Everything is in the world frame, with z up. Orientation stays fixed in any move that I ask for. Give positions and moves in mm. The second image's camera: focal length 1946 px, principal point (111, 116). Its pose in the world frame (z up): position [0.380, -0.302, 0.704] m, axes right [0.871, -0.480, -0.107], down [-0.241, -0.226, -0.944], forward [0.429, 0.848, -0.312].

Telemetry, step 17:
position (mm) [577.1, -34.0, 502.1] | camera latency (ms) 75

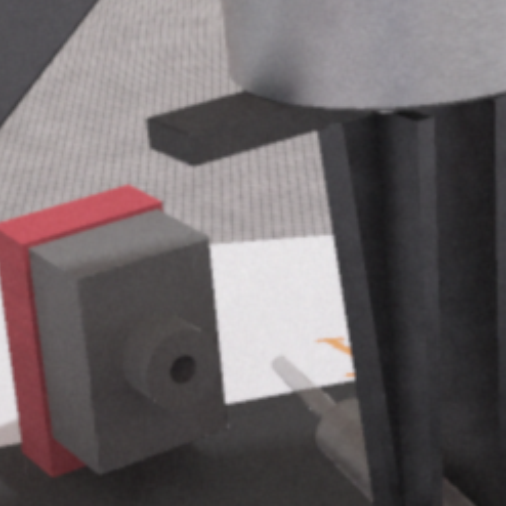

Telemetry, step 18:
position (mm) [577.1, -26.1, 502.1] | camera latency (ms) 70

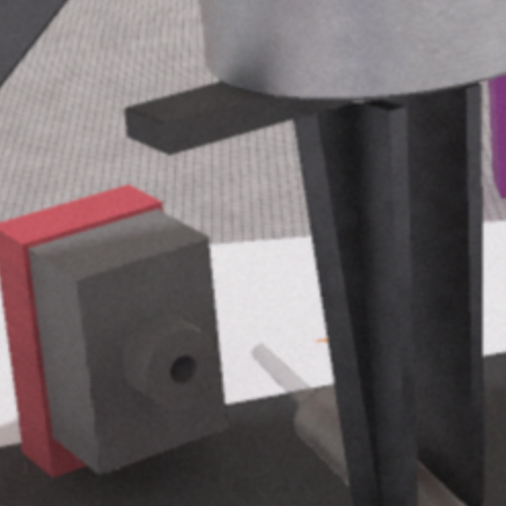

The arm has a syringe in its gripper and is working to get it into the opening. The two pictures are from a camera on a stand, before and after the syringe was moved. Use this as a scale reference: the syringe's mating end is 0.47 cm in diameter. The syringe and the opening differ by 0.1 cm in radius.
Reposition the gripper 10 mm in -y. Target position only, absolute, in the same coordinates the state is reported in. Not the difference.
[577.1, -36.1, 502.1]

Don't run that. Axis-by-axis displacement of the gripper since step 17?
[0.0, 7.9, 0.0]

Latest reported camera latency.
70 ms
